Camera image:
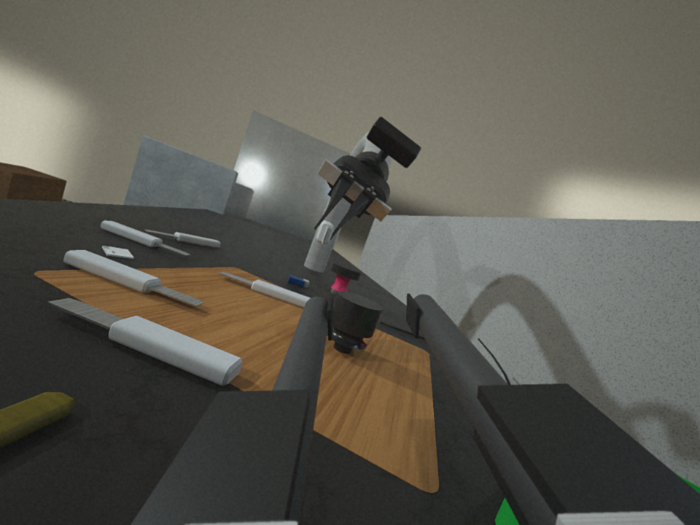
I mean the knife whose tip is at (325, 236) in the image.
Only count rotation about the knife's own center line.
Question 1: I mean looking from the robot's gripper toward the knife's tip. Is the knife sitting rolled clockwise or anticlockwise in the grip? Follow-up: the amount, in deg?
clockwise, 16.0 degrees
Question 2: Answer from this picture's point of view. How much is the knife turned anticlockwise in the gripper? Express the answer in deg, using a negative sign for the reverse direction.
16.0
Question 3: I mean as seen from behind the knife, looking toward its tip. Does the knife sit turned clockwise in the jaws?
yes
